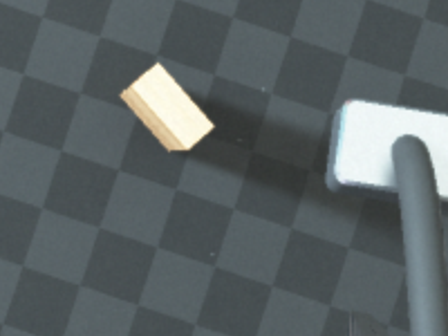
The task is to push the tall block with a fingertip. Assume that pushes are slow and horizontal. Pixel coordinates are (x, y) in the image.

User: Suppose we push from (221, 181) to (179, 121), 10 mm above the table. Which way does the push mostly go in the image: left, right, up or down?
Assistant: up

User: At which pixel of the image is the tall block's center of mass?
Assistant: (163, 109)

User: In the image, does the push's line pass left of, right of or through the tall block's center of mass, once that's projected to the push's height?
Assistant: Right of it

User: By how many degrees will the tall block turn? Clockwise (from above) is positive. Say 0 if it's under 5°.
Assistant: -14
